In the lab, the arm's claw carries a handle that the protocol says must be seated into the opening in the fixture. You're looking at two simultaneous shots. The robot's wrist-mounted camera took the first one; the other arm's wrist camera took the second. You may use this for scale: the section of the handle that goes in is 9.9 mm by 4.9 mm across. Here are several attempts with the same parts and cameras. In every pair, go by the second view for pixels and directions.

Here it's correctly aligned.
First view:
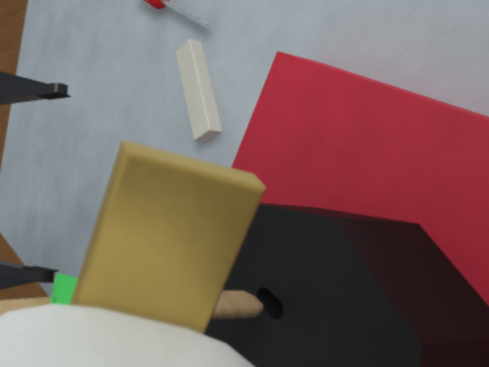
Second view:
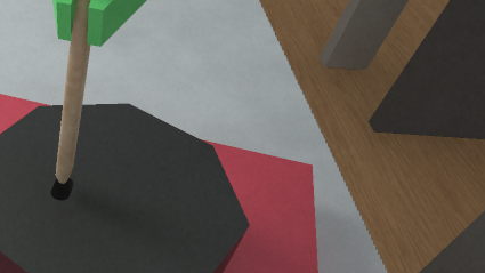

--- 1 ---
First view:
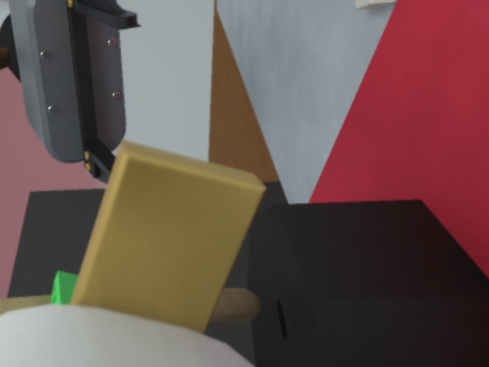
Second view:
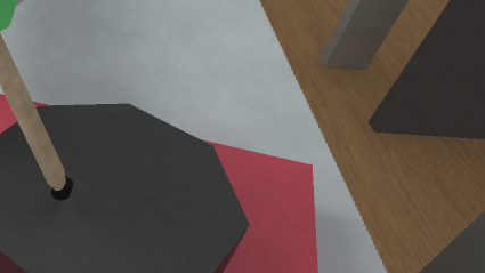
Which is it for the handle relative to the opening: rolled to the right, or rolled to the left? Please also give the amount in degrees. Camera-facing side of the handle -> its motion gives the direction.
4° right
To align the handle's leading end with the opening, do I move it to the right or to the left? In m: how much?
0.0007 m right
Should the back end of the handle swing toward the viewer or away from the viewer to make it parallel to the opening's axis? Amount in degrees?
19° toward
